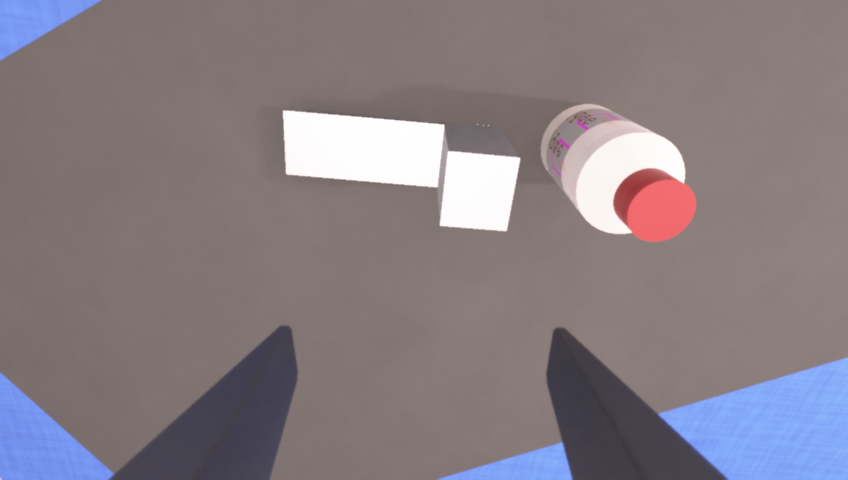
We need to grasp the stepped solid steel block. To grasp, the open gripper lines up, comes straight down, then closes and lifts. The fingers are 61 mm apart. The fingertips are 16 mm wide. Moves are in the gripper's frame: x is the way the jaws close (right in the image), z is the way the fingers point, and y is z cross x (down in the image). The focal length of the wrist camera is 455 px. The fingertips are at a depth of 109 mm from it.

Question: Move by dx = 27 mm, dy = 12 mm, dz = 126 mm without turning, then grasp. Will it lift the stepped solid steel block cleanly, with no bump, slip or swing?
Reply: No.

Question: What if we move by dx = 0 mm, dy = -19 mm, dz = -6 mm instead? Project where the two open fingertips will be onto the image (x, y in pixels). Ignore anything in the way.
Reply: (276, 297) and (568, 300)

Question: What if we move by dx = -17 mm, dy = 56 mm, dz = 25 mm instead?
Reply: (284, 430) and (461, 432)
